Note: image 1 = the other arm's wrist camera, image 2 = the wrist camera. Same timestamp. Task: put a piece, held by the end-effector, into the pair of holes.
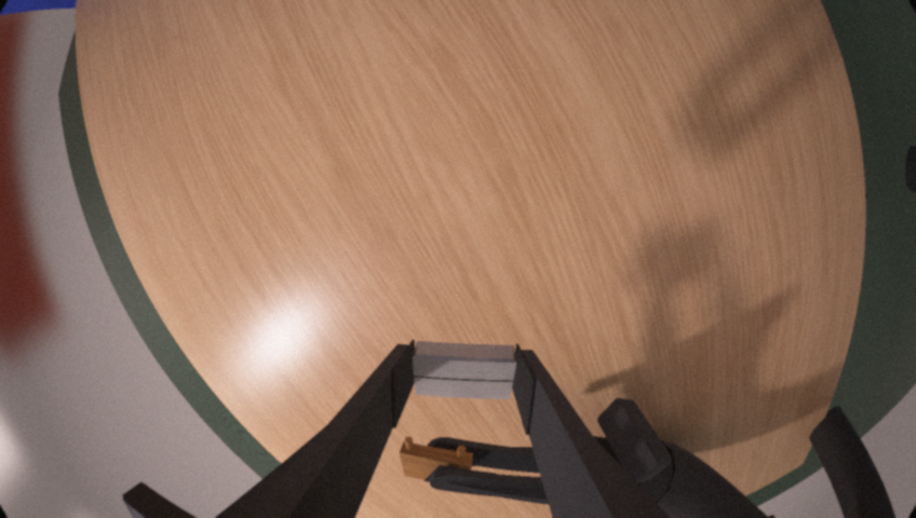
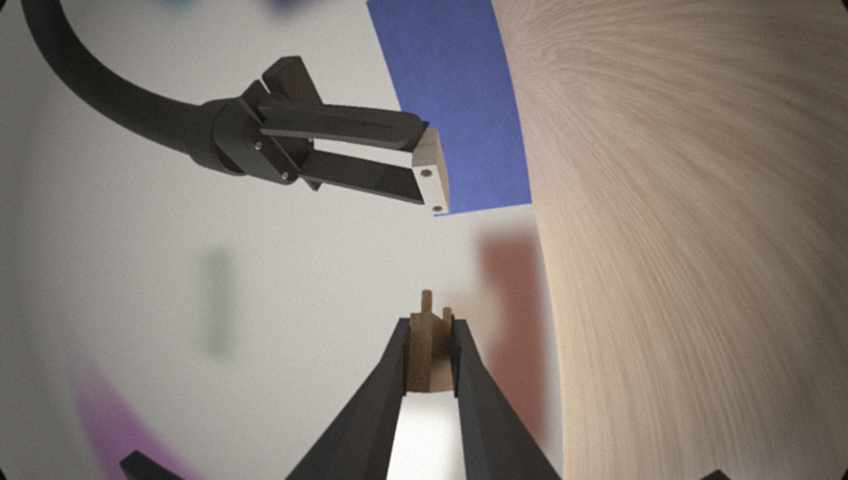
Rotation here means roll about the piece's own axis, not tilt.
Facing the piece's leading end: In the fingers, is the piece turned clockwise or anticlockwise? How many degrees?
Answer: clockwise, 19 degrees

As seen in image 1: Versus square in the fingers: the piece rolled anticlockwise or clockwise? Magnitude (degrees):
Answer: clockwise, 19 degrees

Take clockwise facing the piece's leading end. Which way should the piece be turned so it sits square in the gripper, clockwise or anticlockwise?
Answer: anticlockwise

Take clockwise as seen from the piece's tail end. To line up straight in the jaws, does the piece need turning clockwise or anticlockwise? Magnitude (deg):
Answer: clockwise, 19 degrees
